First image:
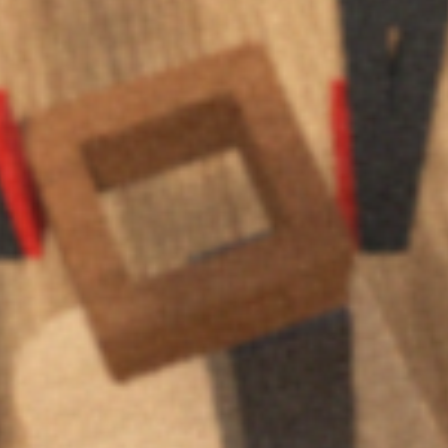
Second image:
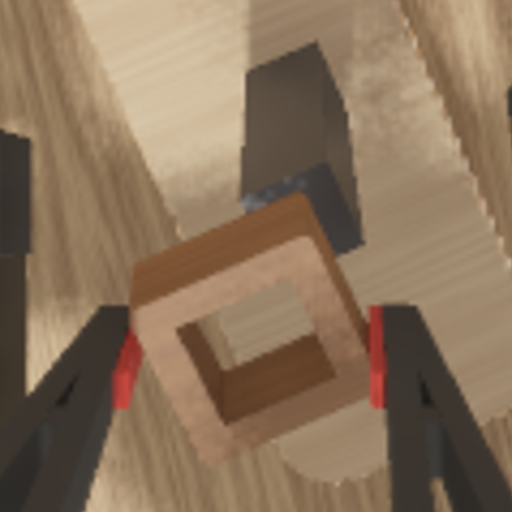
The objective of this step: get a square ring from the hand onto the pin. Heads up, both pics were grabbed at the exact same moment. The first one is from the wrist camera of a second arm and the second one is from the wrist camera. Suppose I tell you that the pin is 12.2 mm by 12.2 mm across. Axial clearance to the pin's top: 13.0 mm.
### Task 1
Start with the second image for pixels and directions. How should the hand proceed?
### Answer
Swing the square ring's tail end 3° to the left and 6° toward the viewer, pivoting on its leading end. Shift the square ring 6 mm to the right and 3 mm toward the viewer. Then push it straight on.
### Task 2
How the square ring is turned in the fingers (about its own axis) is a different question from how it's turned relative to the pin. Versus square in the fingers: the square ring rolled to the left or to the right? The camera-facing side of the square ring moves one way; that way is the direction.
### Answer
Left
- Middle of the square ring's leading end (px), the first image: (190, 239)
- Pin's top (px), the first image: (268, 286)
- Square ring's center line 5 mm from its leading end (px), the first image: (186, 211)
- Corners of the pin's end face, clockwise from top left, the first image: (186, 257), (305, 216), (352, 315), (230, 359)
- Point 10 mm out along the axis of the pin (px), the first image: (262, 225)
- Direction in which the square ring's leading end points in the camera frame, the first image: [-0.01, 0.36, 0.93]
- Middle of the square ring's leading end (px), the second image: (253, 301)
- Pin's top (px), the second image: (302, 222)
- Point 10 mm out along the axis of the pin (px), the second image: (303, 259)
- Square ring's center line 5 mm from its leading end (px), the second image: (255, 327)
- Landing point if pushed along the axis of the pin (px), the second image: (255, 250)
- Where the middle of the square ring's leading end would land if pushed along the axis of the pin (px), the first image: (203, 317)
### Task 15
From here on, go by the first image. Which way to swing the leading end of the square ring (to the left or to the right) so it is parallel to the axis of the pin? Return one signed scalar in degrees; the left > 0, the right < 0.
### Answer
-2
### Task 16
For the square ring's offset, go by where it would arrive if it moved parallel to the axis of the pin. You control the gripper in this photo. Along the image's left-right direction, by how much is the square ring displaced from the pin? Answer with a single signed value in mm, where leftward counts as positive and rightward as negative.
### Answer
+6 mm
